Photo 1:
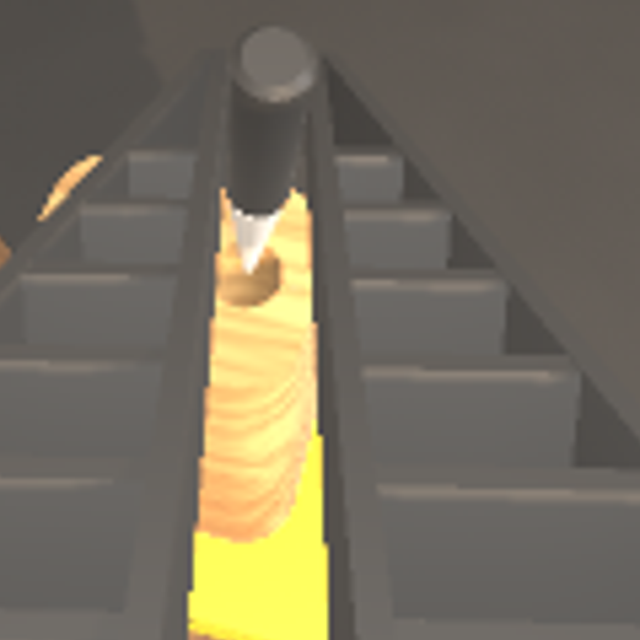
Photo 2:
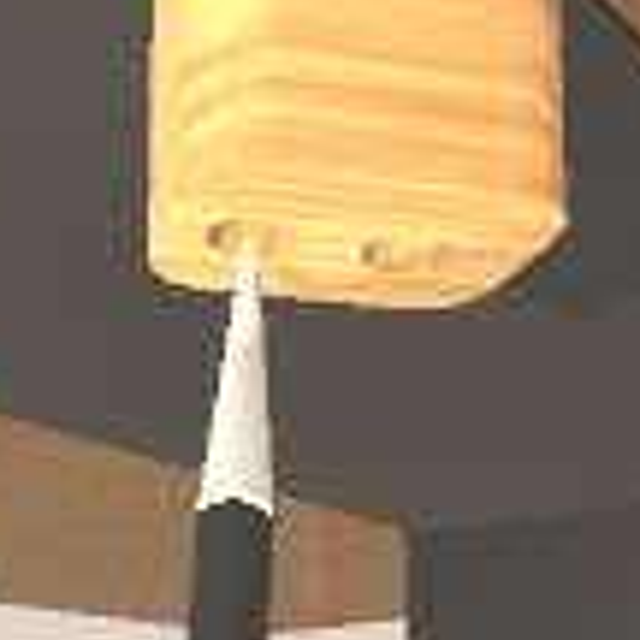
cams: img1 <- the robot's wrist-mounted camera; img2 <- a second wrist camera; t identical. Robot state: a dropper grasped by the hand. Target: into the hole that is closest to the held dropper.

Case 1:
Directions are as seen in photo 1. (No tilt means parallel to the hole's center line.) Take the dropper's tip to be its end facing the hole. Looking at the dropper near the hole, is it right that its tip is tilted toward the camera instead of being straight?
No
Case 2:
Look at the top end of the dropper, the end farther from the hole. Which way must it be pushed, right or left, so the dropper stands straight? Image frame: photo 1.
Left
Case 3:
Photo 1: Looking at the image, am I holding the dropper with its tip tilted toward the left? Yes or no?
Yes
